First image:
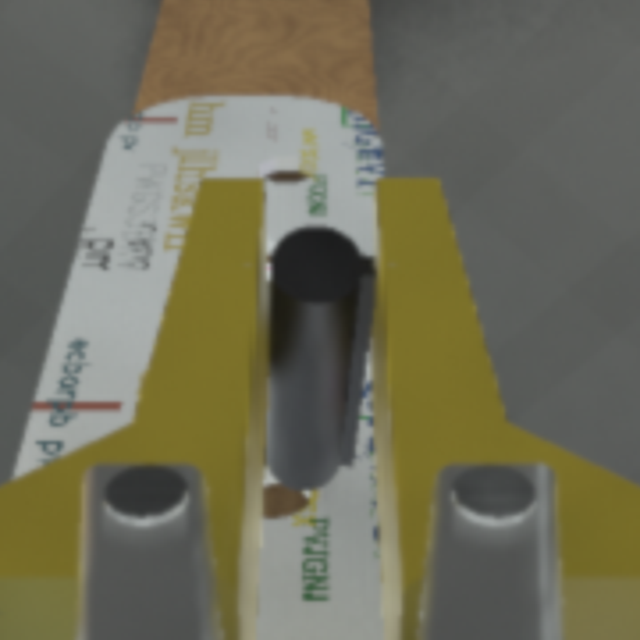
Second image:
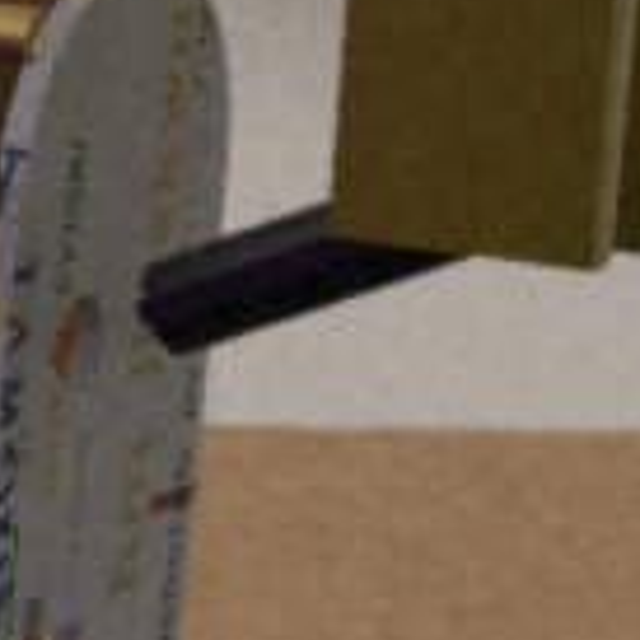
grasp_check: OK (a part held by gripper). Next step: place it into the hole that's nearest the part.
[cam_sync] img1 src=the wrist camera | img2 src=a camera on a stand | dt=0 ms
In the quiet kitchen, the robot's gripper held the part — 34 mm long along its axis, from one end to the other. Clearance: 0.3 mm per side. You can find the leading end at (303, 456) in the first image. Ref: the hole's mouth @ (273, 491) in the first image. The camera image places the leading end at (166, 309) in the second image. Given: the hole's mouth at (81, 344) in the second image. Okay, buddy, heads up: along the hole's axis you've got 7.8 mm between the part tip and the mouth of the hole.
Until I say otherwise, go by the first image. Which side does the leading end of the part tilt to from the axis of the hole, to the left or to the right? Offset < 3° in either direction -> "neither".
neither
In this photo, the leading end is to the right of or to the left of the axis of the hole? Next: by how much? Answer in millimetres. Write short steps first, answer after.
Leading end at (303, 456), hole at (273, 491)
Gap along the axis ≈ 7.8 mm
Pushed straight in, it lands at (304, 518)
Its miss has a component of 30.7 px to the right
Scale that way ≈ 9.84 px/mm
Offset = 30.7 / 9.84 = 3.1 mm
Answer: 3.1 mm right
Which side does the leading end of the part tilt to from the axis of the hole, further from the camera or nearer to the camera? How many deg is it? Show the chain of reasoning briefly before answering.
If it were straight, the part would be seen about 52° from end-on
It's seen about 26° from end-on
Its back end leans 52 - 26 = 26° nearer to the camera, so its leading end points further from the camera
Answer: 26° further
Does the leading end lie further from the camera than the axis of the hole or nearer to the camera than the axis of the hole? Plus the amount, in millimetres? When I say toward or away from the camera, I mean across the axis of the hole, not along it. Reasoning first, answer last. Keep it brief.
The first image: leading end at (303, 456), hole at (273, 491)
The second image: leading end at (166, 309), hole at (81, 344)
Let g be the gap along the axis, d the offset away from the first image's camera, and s the offset to the right in the first image
s ≈ 3.1 mm
In the first image it looks 3.3 mm out along the axis: 0.77 g + 0.64 d - 0.01 s = 3.3
In the second image it looks -3.5 mm across the axis (down is positive): 0.98 d + 0.18 s = -3.5
Solving: g = 7.8 mm, d = -4.1 mm
Answer: 4.1 mm nearer
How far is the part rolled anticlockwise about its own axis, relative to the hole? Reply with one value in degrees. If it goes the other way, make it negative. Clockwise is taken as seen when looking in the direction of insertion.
0
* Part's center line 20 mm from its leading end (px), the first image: (310, 353)
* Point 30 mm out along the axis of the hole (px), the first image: (267, 239)
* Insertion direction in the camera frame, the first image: [0.00, 0.86, 0.50]
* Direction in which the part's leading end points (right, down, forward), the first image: [-0.04, 0.56, 0.83]
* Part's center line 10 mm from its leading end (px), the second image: (284, 268)
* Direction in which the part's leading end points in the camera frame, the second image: [-0.89, 0.34, 0.32]
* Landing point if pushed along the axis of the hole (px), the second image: (70, 294)
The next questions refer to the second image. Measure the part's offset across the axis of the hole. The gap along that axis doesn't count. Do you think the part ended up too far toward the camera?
Yes
